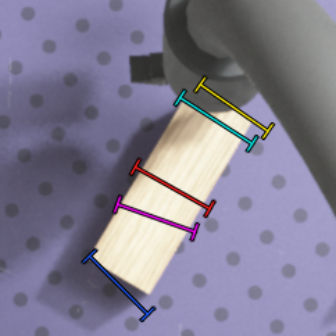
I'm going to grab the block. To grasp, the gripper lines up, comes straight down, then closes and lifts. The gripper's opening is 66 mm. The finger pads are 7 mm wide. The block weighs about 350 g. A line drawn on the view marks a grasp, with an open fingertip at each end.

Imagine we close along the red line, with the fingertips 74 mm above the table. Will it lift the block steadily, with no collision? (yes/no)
no
